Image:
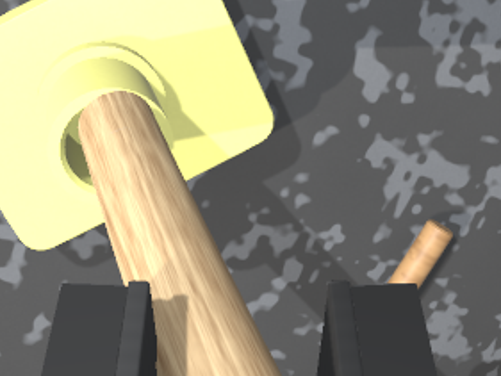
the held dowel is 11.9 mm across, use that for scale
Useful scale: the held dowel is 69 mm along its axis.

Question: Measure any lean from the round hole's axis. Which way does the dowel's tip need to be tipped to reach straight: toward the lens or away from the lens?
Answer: Away from the lens, by 13.0°.
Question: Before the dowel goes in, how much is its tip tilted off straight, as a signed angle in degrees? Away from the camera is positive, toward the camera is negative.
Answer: -13.0°
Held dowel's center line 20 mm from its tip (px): [145, 202]
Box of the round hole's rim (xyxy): [65, 105, 156, 191]
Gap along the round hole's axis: 2.6 mm
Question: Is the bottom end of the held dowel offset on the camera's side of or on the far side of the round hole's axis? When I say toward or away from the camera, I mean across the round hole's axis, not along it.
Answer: Camera's side
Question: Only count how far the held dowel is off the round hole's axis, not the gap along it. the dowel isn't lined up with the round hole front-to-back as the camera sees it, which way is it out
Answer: forward, toward the camera
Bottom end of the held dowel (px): [116, 124]
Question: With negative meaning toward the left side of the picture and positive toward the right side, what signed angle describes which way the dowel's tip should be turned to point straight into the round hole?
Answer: +2.8°
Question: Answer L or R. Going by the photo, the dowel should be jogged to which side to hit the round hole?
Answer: L
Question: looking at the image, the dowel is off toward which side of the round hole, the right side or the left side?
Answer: the right side
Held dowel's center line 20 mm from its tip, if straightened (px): [130, 175]
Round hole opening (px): [111, 149]
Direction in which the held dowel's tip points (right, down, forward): [-0.33, -0.43, 0.84]
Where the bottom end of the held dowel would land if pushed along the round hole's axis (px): [114, 119]
